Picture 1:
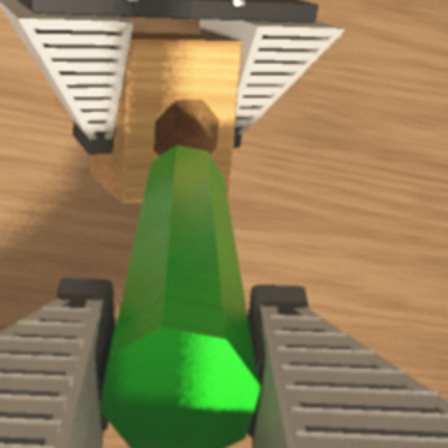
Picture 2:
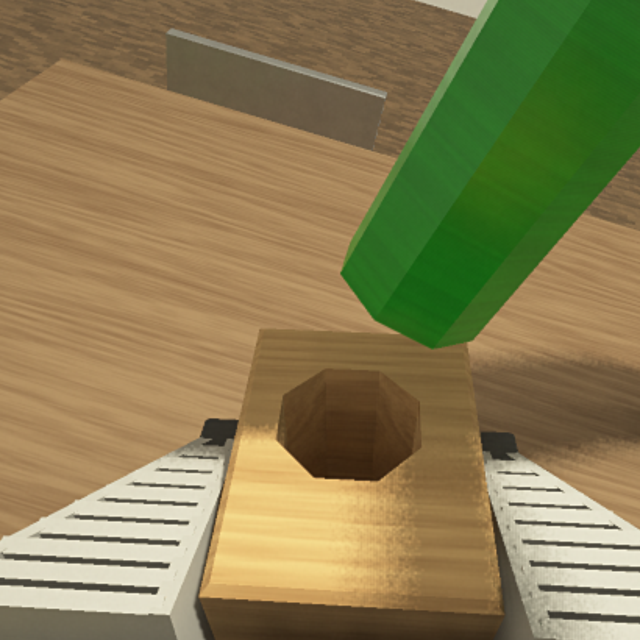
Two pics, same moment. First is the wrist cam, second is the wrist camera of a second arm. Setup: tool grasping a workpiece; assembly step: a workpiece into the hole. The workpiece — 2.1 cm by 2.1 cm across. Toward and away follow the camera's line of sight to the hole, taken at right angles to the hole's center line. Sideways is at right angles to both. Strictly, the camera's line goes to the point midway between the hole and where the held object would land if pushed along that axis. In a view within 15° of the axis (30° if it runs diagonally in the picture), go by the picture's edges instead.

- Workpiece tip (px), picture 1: (184, 183)
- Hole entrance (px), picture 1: (186, 134)
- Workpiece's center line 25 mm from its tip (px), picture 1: (183, 212)
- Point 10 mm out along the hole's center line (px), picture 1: (200, 141)
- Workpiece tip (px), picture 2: (410, 290)
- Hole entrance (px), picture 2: (349, 420)
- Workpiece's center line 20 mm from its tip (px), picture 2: (492, 173)
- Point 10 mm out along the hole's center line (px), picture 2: (350, 374)
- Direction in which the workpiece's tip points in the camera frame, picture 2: [-0.42, 0.63, 0.65]
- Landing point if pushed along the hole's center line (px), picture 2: (400, 374)
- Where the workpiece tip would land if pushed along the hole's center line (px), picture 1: (161, 168)

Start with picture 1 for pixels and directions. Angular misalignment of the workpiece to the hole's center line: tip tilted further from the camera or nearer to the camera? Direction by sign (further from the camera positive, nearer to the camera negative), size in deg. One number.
21

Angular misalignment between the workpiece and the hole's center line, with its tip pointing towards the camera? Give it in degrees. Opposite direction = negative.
-21

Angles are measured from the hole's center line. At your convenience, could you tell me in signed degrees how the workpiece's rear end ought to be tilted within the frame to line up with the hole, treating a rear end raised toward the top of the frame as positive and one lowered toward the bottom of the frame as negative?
+13°

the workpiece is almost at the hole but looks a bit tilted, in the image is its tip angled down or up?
its tip is angled up.

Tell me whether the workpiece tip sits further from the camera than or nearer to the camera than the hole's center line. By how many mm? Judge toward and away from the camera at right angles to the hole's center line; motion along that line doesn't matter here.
Nearer, 2 mm

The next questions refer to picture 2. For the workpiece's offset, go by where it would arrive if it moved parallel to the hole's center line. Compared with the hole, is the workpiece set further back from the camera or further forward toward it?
Further back

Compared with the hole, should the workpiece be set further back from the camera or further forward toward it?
Further forward
